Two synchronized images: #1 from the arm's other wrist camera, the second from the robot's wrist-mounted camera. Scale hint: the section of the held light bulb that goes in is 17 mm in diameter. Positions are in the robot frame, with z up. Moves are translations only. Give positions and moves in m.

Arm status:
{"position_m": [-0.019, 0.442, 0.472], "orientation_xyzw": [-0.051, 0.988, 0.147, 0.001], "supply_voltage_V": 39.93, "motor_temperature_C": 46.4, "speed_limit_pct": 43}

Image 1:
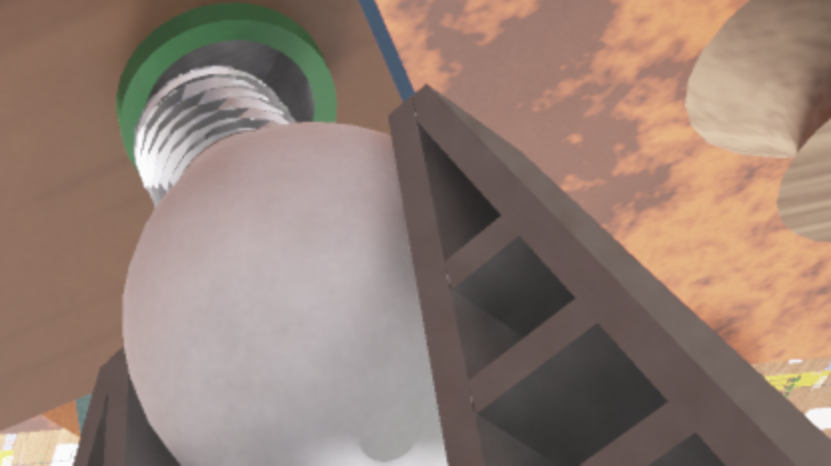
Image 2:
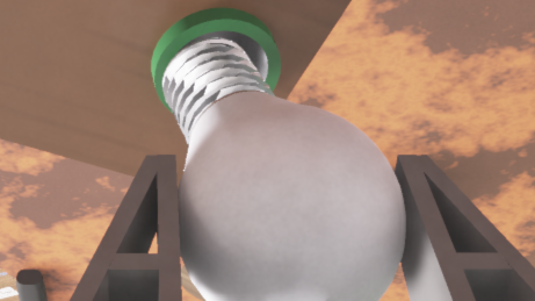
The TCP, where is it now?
[-0.019, 0.442, 0.472]
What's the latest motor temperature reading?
46.4 C
